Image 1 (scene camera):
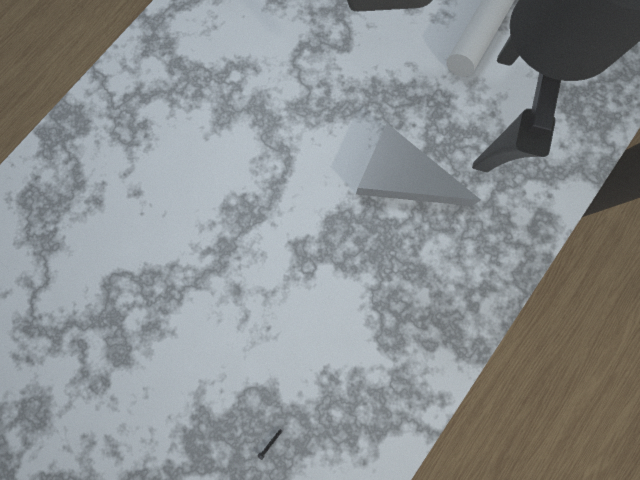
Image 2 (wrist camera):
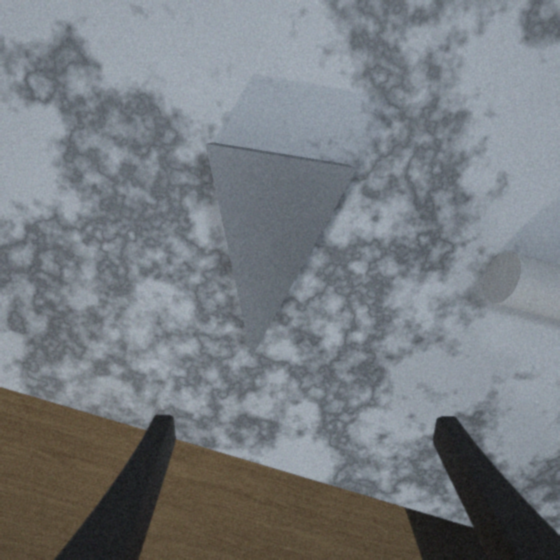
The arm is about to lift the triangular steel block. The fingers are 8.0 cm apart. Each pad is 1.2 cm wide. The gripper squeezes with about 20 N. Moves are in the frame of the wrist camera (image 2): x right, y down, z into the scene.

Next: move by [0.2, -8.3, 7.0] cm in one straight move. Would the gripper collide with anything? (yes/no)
no
